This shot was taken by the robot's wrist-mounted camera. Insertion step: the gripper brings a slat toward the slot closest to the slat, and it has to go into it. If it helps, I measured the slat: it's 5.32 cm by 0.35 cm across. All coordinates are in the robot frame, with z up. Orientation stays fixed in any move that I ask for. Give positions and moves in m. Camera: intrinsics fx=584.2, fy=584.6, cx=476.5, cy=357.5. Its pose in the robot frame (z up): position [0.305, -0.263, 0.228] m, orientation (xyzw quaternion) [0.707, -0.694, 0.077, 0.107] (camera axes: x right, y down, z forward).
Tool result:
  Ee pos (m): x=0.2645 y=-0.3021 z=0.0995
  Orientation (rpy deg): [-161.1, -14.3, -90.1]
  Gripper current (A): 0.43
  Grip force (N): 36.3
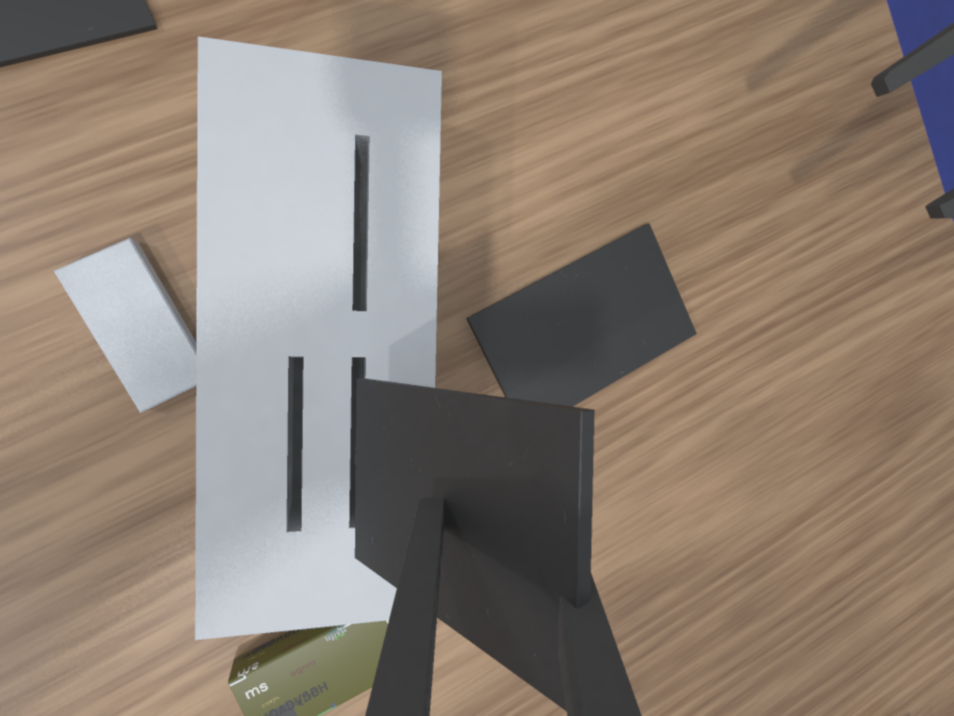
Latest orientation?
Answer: [-161.1, -14.3, -90.1]
